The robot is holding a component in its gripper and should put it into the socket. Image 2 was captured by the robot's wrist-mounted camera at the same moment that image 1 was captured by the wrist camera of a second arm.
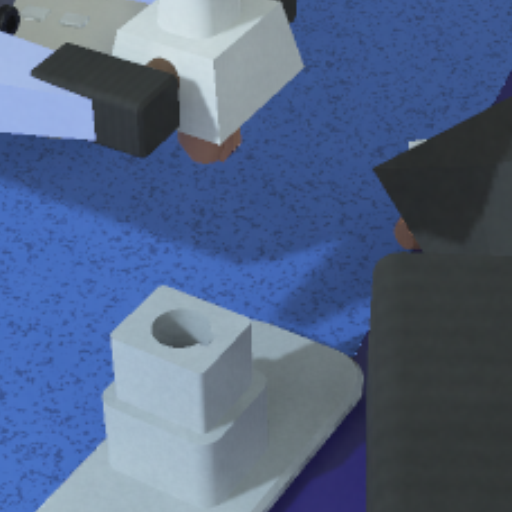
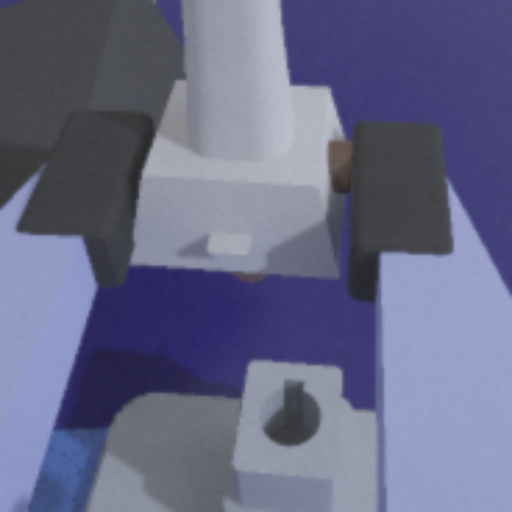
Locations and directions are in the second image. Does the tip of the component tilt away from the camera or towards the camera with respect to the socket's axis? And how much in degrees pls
0 degrees

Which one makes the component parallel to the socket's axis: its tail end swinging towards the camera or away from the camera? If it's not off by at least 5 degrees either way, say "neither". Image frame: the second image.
neither

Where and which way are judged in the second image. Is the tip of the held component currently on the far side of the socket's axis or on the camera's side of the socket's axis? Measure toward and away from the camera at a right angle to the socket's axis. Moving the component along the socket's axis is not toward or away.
far side

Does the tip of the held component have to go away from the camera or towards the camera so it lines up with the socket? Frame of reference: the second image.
towards
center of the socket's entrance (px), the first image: [180, 328]
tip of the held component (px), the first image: [206, 153]
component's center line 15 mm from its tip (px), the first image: [201, 55]
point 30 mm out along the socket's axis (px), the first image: [169, 152]
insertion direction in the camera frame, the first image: [0.04, 0.78, 0.62]
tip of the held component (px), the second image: [252, 265]
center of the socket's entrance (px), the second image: [290, 416]
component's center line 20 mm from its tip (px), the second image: [241, 134]
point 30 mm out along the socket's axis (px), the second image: [285, 279]
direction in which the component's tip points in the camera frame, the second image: [0.01, 0.76, 0.65]
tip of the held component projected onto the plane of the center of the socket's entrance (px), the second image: [262, 393]
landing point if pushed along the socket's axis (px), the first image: [214, 318]

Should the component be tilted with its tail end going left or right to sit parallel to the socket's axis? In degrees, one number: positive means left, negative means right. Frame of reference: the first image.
0

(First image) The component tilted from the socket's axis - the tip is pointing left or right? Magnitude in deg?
0 degrees
